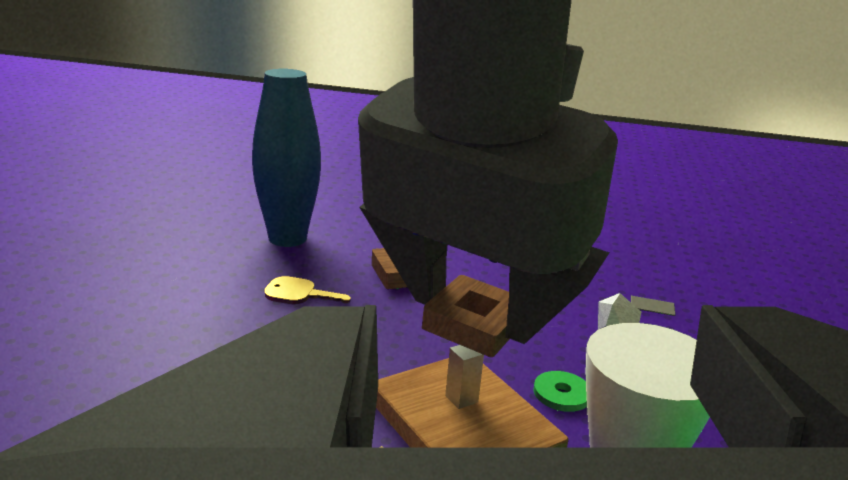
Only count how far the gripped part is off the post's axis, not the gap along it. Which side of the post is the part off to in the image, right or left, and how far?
Right, 2 mm
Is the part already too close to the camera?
No
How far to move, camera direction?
2 mm toward the camera.
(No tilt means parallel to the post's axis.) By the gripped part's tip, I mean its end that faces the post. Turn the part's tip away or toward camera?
toward
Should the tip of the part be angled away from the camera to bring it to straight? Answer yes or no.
no
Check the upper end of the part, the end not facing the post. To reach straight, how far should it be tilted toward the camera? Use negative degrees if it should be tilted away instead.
-3.2°
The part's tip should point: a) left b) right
b
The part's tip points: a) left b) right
a
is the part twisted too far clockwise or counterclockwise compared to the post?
counterclockwise
